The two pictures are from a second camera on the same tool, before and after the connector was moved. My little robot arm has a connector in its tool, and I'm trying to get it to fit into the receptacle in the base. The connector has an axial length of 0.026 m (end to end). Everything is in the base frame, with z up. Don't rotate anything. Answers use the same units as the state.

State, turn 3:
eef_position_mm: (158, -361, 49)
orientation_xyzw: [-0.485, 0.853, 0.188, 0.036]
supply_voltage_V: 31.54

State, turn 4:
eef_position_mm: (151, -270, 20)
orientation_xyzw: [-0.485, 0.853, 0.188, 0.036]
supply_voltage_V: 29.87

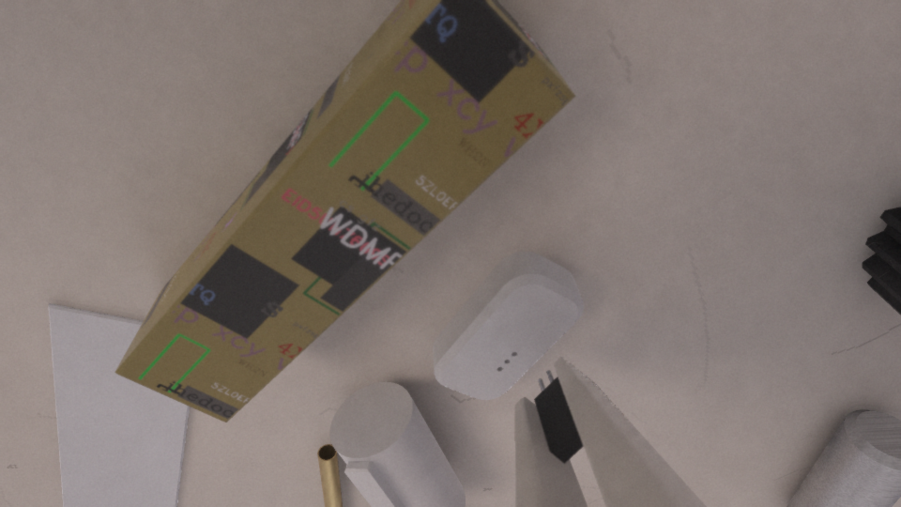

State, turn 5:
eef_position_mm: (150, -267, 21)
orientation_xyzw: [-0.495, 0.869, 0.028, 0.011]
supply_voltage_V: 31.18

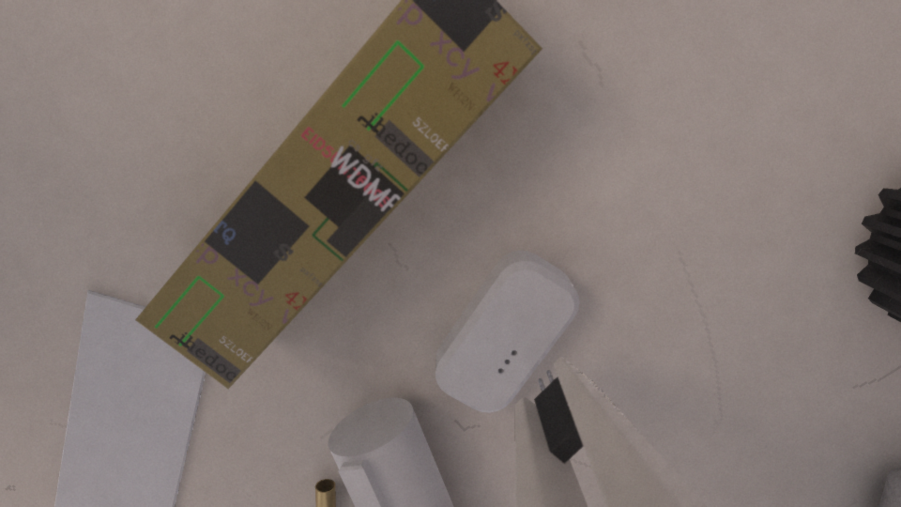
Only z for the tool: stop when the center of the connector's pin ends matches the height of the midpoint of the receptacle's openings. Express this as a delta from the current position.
(0, 0, -2)
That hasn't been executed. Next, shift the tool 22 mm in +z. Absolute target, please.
(150, -267, 43)
